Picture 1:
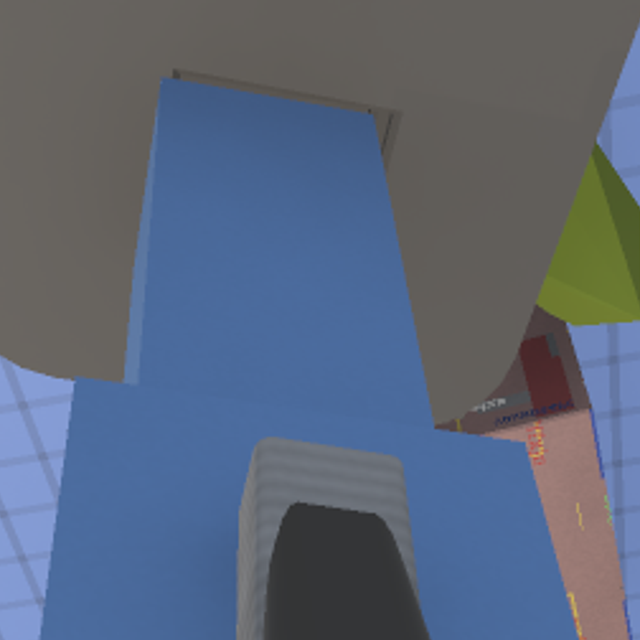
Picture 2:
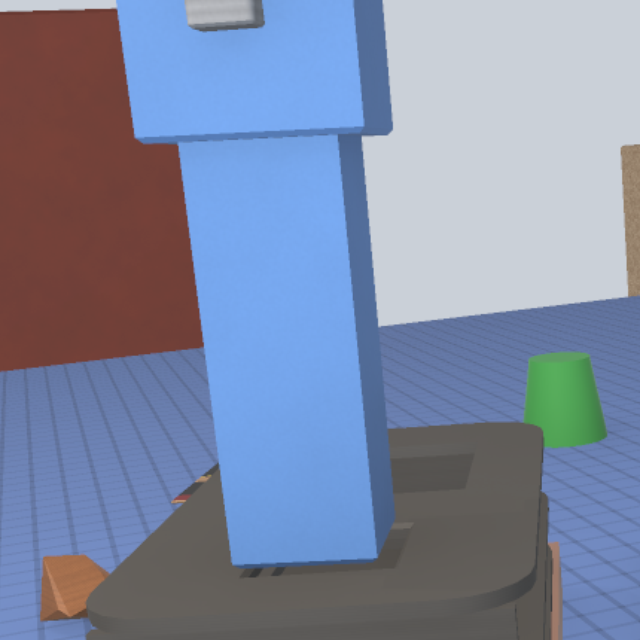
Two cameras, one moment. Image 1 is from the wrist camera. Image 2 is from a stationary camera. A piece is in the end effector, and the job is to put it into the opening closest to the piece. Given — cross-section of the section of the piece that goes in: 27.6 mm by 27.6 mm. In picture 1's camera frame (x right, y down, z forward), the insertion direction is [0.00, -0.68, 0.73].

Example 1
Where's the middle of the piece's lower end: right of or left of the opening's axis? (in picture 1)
Left
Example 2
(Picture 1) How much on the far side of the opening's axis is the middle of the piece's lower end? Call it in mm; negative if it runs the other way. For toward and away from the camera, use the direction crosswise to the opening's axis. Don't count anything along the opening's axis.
-1.1
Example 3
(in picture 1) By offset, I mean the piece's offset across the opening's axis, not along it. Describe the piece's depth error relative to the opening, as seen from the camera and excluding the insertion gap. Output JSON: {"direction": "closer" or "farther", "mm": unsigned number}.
{"direction": "closer", "mm": 1.1}
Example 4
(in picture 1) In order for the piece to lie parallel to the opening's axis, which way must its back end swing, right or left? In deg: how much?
Left, 1.2°
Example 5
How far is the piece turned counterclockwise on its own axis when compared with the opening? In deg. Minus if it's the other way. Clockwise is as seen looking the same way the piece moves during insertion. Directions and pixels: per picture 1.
0.0
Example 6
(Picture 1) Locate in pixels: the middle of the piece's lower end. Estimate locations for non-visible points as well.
[248, 191]
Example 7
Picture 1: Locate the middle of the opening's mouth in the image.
[267, 197]
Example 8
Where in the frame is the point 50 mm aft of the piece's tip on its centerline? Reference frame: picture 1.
[256, 402]
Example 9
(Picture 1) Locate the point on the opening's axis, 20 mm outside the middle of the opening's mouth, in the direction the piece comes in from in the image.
[268, 271]
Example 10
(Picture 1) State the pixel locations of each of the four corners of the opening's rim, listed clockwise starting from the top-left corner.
[180, 77], [393, 117], [344, 303], [150, 271]
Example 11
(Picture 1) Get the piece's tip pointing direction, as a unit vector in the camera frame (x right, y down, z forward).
[-0.02, -0.68, 0.73]
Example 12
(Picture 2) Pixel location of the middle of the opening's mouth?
[331, 548]
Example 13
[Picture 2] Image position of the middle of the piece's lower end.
[318, 546]
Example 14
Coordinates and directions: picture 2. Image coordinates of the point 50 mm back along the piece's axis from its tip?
[291, 293]
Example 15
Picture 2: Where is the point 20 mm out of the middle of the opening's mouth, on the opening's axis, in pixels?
[319, 451]
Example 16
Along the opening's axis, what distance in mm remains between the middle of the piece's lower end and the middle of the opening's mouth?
0.5 mm
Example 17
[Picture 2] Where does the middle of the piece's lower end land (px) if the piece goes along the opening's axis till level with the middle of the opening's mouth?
[318, 548]
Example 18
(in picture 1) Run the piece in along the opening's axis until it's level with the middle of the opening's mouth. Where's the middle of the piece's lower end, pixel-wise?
[248, 189]
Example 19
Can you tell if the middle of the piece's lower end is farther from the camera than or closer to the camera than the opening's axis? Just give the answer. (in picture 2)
Farther
